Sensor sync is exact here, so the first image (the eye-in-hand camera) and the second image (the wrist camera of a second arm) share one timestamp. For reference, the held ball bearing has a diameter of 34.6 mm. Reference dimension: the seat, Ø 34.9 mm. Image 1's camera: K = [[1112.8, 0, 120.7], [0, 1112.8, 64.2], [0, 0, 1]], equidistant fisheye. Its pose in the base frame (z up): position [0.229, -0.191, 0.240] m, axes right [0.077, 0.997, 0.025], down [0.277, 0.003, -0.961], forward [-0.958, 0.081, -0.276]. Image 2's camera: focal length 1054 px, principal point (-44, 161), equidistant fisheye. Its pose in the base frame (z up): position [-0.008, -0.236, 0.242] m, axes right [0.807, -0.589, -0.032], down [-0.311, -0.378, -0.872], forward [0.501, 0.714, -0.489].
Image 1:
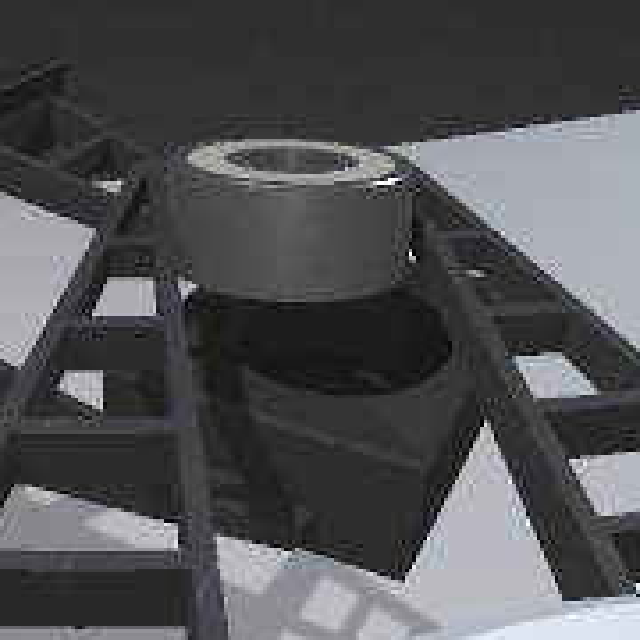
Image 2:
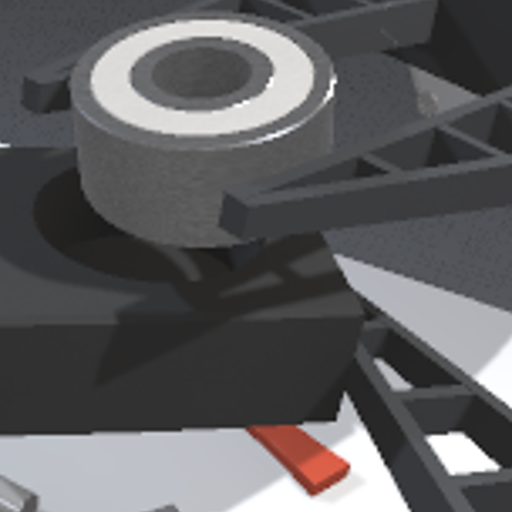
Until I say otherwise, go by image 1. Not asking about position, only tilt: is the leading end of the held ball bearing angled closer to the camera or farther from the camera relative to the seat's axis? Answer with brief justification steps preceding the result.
If it were straight, the held ball bearing would be seen about 62° from end-on
It's seen about 73° from end-on
Its tail end leans 73 - 62 = 11° farther from the camera, so its leading end points closer to the camera
=> Closer
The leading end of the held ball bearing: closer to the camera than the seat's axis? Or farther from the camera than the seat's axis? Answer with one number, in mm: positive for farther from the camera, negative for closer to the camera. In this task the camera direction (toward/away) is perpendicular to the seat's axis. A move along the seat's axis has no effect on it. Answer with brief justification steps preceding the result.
Image 1: leading end at (286, 262), seat at (337, 330)
Image 2: leading end at (205, 166), seat at (150, 214)
Let g be the gap along the axis, d the offset away from image 1's camera, and s the offset to the right in image 1
s ≈ -8.4 mm
In image 1 it looks 8.8 mm out along the axis: 0.86 g + 0.51 d + 0.01 s = 8.8
In image 2 it looks 6.9 mm across the axis (right is positive): -0.84 d - 0.54 s = 6.9
Solving: g = 12.0 mm, d = -2.8 mm
=> -2.8
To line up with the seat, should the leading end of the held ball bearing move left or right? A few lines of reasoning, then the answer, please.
Leading end at (286, 262), seat at (337, 330)
Gap along the axis ≈ 12.1 mm
Pushed straight in, it lands at (280, 334)
Its miss has a component of 56.5 px left
Scale that way ≈ 6.74 px/mm
Offset = 56.5 / 6.74 = 8.4 mm
=> Right
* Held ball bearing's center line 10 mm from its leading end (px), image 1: (290, 194)
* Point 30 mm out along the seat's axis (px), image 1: (357, 143)
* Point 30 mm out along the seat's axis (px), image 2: (169, 25)
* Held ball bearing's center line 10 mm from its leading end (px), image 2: (203, 104)
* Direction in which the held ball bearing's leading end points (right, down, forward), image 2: [0.16, 0.81, 0.56]
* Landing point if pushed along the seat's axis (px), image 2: (195, 239)
